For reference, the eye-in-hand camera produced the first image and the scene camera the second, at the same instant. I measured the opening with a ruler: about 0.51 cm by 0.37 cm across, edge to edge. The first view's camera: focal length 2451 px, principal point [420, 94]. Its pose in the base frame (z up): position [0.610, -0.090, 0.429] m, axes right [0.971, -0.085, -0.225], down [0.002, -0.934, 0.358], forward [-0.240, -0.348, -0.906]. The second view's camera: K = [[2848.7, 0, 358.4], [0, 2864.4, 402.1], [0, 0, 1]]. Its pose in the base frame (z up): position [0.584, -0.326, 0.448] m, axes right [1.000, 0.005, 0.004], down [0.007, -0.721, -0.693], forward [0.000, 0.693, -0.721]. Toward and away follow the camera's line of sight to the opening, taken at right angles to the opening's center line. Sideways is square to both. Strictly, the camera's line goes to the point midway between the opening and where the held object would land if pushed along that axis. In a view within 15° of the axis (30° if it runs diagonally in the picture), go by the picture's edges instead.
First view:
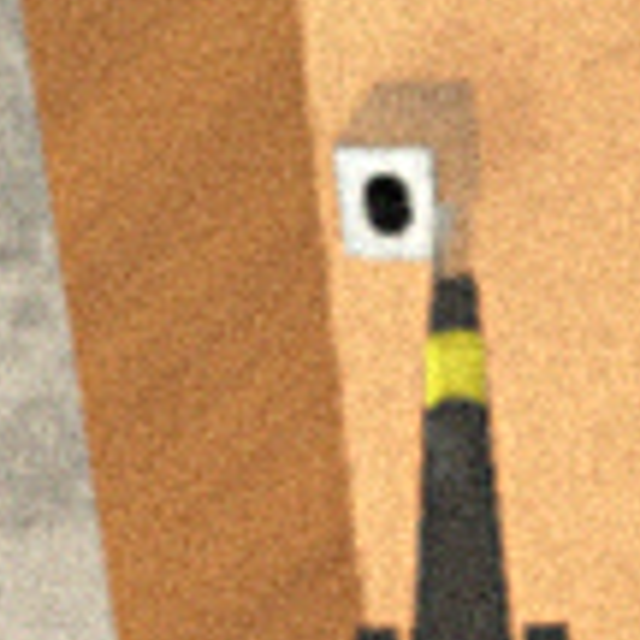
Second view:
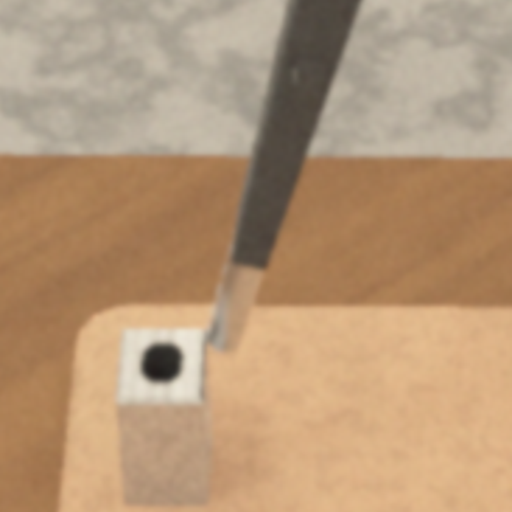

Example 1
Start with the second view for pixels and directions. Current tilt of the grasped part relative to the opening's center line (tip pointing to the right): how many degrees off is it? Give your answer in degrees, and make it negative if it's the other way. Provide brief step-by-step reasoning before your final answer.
Tip at [224, 333]
30 mm back along its center line: [298, 80]
If it were straight, that would be at [213, 51]
The difference has a component of 83.3 px to the right
At about 13.19 px/mm, that's 83.3 / 13.19 = 6.3 mm
Its back end leans asin(6.3 / 30) = 12° that way, so its tip points to the left
Final answer: -12

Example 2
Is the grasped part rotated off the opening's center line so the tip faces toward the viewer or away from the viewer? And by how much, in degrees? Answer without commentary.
6° away
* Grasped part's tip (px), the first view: [452, 229]
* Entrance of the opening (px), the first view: [387, 204]
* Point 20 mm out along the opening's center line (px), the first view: [311, 332]
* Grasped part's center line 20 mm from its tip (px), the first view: [455, 386]
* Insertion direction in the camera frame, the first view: [0.22, -0.36, 0.91]
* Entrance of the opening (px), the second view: [162, 362]
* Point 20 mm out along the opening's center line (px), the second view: [150, 184]
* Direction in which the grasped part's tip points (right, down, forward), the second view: [-0.22, 0.61, 0.76]
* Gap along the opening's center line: 3.7 mm
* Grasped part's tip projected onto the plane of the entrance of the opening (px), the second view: [226, 364]
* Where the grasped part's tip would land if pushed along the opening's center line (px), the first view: [463, 207]

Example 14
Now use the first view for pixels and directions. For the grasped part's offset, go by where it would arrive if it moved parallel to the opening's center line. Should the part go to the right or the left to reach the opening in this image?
The left

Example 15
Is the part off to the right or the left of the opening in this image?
The right
